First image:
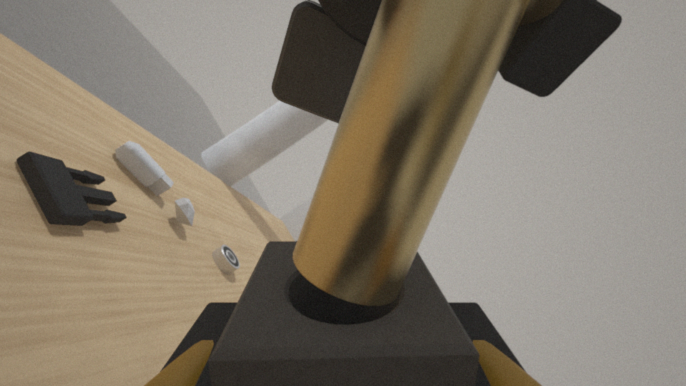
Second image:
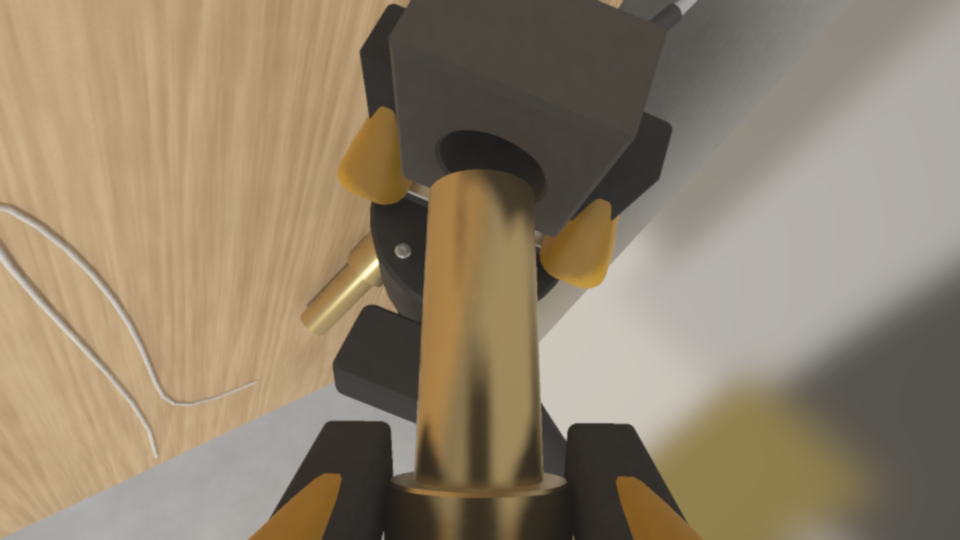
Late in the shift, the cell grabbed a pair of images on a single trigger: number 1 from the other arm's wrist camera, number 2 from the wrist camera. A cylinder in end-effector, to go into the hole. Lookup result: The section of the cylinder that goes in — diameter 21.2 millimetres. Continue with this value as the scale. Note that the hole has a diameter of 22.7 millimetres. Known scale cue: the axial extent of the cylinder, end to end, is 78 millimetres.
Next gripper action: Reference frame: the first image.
Tilt the cylinder's rear end 20° to the left and 2° toward the viewer, pivoting on its tip. Shift the cylinder 2 mm away from the viewer. Then push it straight in.
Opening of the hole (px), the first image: (344, 284)
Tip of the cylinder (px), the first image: (345, 269)
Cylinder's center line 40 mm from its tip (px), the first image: (429, 59)
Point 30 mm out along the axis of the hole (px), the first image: (344, 135)
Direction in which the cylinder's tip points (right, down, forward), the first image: [-0.34, 0.92, 0.21]
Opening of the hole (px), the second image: (490, 172)
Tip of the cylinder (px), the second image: (481, 197)
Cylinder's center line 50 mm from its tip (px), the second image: (478, 466)
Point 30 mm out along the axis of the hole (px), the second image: (432, 307)
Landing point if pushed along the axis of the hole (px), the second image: (489, 178)
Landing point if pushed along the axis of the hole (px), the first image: (345, 291)
